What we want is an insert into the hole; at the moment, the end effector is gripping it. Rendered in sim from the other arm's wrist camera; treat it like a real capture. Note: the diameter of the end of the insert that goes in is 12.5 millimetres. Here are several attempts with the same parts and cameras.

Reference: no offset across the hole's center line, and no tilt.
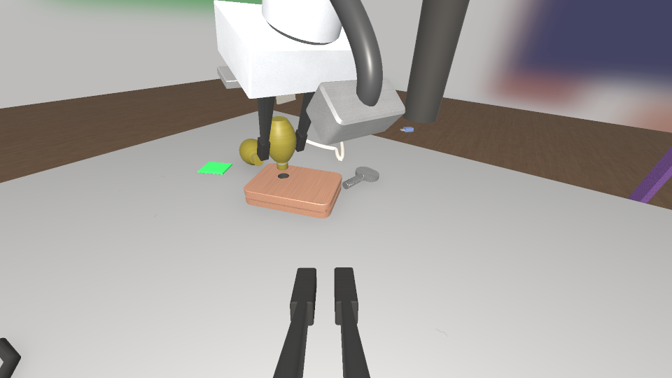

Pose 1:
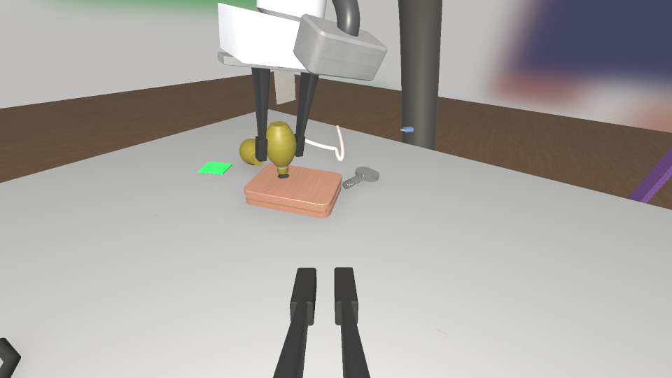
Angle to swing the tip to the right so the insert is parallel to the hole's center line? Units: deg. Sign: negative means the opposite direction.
0
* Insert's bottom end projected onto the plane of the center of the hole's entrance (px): [283, 175]
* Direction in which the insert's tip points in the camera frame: [-0.03, 0.84, 0.55]

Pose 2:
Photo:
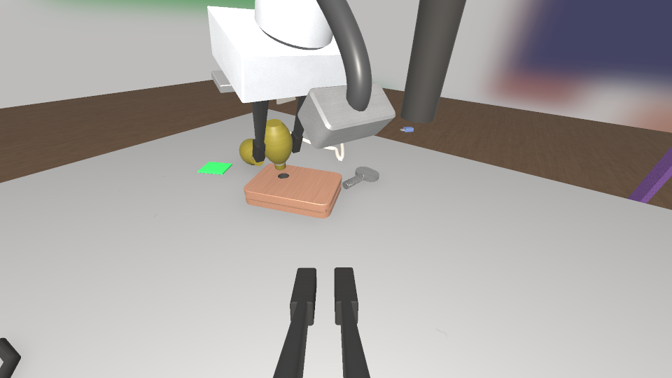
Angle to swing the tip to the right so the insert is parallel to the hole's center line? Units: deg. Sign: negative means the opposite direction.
-3
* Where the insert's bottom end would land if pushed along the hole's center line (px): [281, 173]
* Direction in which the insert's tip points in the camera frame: [-0.03, 0.73, 0.68]

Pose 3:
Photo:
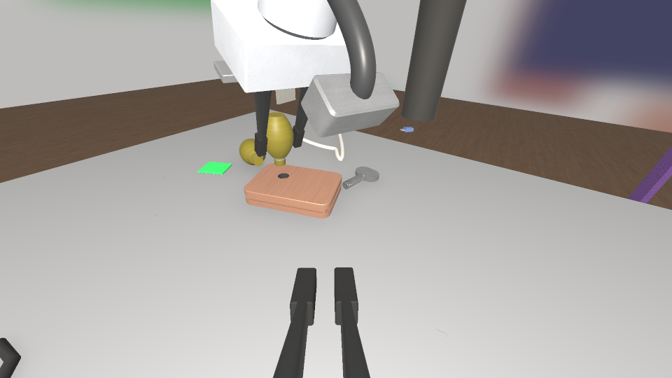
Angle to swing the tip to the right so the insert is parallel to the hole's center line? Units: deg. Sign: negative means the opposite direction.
0
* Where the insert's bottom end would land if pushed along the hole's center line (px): [281, 173]
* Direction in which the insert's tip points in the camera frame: [-0.04, 0.84, 0.55]

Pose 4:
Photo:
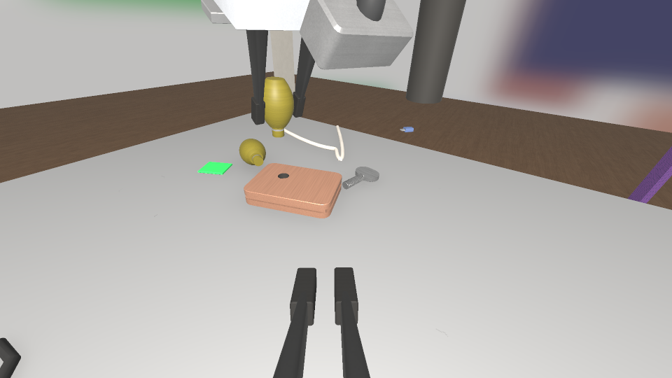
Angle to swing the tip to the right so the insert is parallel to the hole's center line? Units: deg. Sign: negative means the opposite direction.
2
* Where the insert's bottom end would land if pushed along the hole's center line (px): [282, 174]
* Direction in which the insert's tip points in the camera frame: [-0.08, 0.83, 0.55]

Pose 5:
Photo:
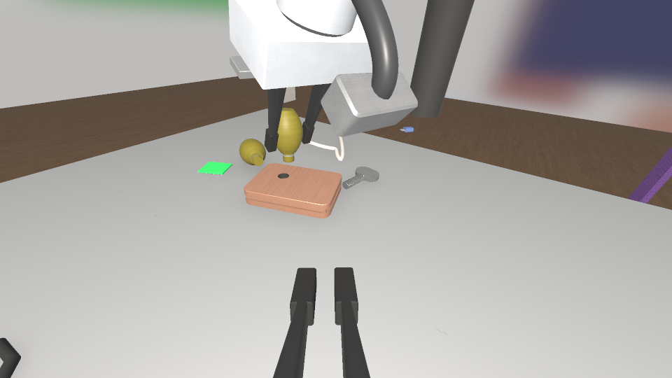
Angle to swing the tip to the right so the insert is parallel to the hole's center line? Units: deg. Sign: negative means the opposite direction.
1
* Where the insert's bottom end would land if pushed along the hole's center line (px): [289, 174]
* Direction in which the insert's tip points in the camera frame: [-0.03, 0.88, 0.48]

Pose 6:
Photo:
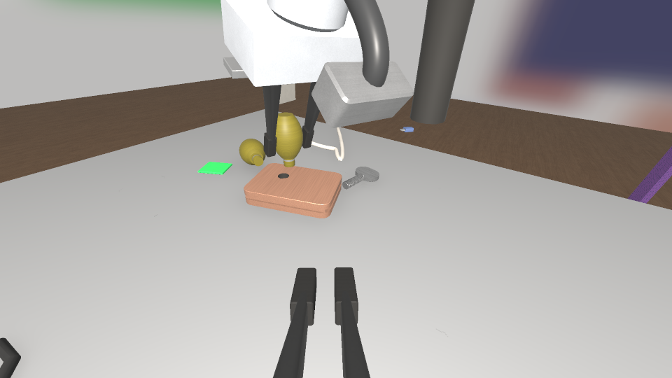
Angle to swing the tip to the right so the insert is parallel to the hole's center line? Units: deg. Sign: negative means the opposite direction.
-1
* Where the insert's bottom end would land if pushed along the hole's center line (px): [290, 176]
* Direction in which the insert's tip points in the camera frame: [-0.01, 0.86, 0.51]

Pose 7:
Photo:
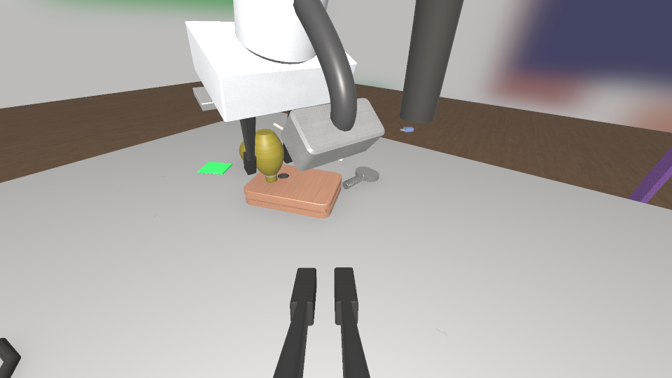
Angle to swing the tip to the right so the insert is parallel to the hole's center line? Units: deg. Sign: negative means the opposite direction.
-2
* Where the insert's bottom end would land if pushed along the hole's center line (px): [271, 180]
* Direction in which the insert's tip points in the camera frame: [-0.01, 0.83, 0.56]
